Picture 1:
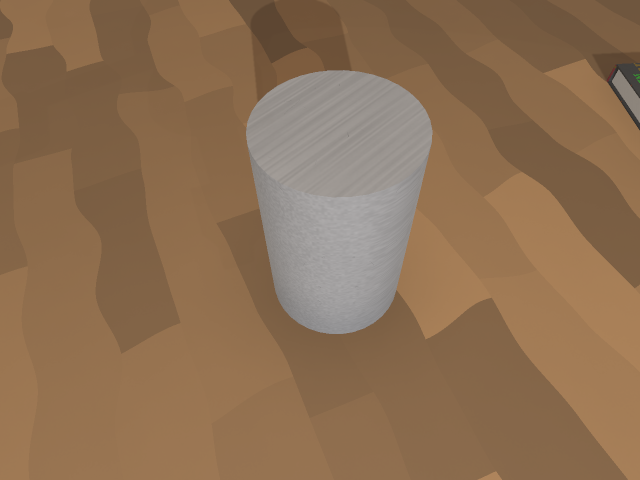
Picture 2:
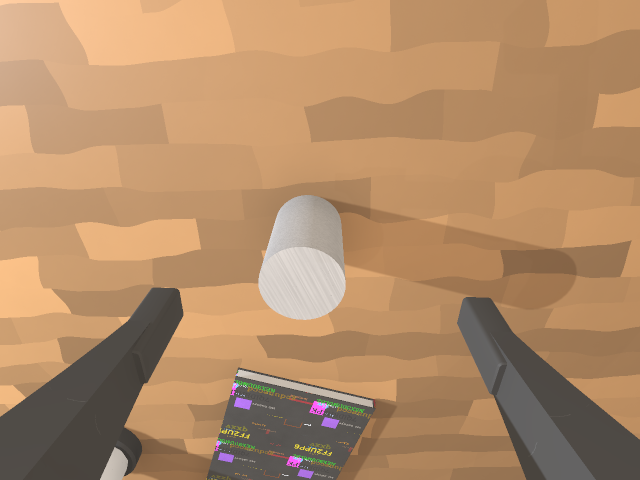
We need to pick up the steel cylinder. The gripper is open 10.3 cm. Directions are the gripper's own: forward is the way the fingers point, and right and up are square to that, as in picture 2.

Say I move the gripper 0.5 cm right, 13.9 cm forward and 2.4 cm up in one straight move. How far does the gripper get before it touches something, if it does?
All the way

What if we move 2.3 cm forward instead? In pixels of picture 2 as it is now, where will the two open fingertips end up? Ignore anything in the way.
(201, 269) and (442, 276)

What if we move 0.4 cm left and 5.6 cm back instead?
(83, 443) and (514, 458)

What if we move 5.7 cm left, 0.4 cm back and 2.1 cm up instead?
(0, 252) and (305, 261)

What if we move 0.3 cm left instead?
(175, 302) and (452, 310)

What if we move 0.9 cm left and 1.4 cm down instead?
(165, 330) and (430, 339)

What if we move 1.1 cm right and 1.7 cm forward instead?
(222, 278) and (473, 285)

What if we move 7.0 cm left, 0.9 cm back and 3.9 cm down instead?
(12, 390) and (270, 398)

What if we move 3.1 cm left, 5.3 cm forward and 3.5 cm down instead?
(168, 292) and (359, 298)
